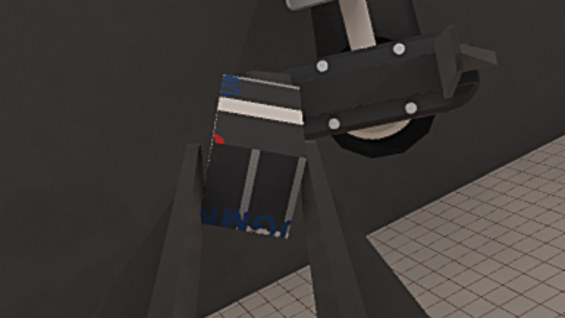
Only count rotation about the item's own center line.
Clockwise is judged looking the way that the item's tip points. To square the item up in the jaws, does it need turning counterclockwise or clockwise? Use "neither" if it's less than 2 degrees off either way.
counterclockwise
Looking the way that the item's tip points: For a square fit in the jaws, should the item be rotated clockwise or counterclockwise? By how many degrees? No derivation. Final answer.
counterclockwise, 12 degrees
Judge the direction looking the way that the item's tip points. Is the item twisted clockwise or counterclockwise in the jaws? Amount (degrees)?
clockwise, 12 degrees
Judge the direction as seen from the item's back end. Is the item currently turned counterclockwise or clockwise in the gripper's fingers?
clockwise
